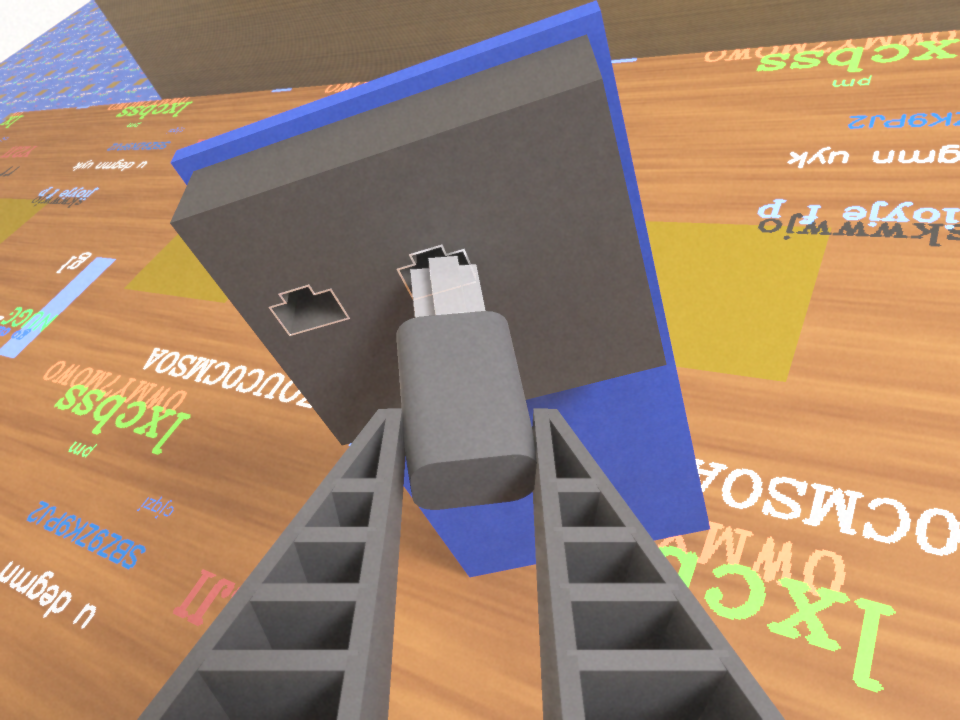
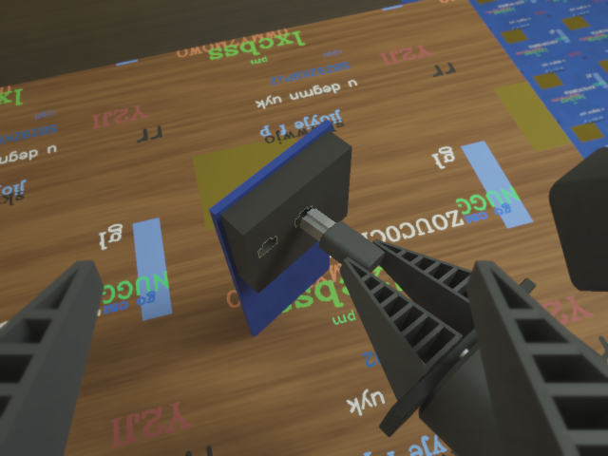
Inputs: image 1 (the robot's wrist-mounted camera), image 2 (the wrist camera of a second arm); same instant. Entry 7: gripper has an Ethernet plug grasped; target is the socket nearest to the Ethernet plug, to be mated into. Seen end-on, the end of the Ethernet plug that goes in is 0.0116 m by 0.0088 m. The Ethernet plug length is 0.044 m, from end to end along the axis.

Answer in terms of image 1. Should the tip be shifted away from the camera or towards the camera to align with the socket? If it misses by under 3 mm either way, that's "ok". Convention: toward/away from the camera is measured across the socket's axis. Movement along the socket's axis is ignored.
ok
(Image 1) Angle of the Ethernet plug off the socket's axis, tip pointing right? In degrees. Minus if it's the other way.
-6
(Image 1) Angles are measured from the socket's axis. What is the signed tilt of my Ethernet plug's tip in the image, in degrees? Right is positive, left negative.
-6°
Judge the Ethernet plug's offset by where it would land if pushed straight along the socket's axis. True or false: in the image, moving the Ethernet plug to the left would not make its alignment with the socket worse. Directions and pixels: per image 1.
True
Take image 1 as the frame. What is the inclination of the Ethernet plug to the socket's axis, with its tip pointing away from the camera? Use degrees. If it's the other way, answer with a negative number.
-1
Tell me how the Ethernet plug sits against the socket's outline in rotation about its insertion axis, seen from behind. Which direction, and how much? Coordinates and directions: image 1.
Clockwise, 19 degrees
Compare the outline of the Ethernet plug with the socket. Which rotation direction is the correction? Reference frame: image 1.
Counterclockwise
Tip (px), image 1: [443, 280]
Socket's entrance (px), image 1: [438, 275]
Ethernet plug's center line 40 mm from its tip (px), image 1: [471, 460]
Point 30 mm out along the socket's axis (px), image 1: [436, 398]
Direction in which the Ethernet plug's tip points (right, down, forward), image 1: [-0.13, -0.71, 0.69]
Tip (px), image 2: [307, 217]
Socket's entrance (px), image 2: [303, 216]
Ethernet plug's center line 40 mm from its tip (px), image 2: [368, 261]
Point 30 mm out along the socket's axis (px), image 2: [345, 251]
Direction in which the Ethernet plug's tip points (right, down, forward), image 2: [-0.75, -0.56, 0.34]
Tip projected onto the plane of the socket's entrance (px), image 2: [305, 215]
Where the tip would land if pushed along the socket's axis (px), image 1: [443, 274]
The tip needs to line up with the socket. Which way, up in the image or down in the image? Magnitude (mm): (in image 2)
Down, 0.9 mm
